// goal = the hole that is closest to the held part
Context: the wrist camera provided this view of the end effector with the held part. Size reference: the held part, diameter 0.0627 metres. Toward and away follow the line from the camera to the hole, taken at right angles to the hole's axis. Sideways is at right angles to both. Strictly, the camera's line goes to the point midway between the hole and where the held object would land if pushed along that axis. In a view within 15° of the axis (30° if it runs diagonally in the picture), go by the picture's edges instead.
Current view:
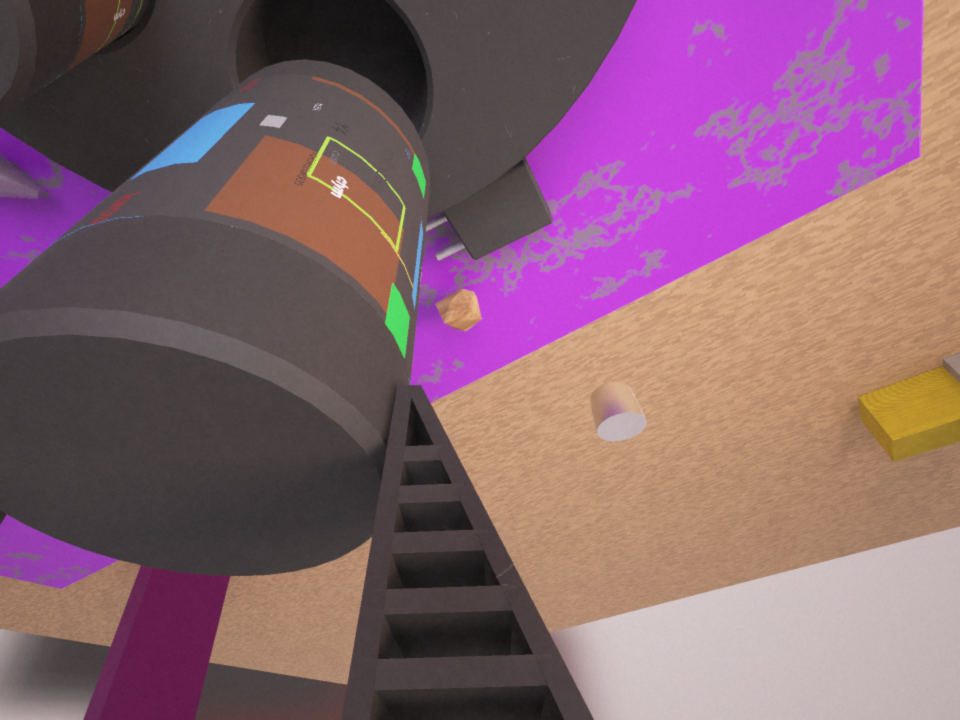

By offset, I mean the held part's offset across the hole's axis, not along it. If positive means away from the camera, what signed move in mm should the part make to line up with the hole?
-10 mm

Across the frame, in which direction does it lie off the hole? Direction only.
right

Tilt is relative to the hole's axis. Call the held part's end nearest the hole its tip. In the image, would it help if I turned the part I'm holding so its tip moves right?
No

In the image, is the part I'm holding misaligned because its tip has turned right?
Yes
